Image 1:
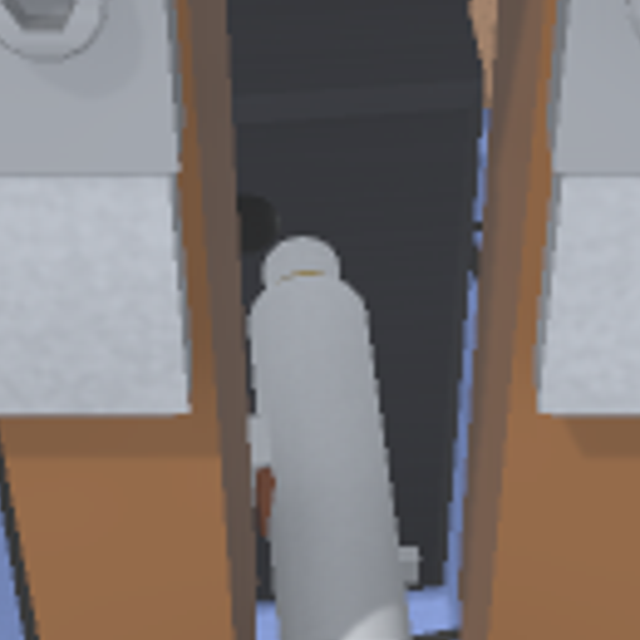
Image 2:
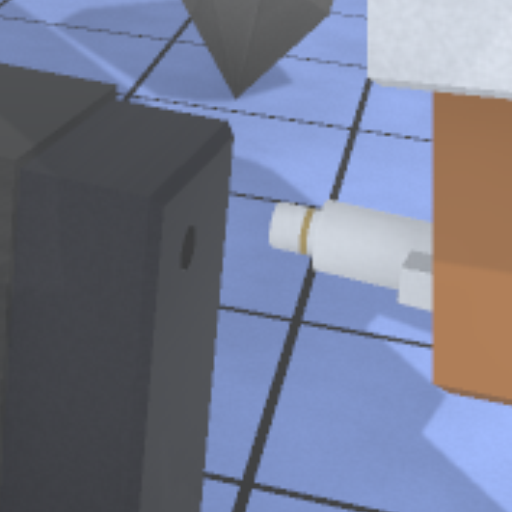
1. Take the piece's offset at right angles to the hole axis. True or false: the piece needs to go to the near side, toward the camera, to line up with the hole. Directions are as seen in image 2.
True

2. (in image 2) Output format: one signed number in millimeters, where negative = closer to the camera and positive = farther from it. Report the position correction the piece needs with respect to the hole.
-2

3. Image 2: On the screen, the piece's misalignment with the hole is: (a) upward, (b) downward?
(a) upward

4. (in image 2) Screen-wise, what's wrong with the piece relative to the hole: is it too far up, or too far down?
It's too far up on the screen.
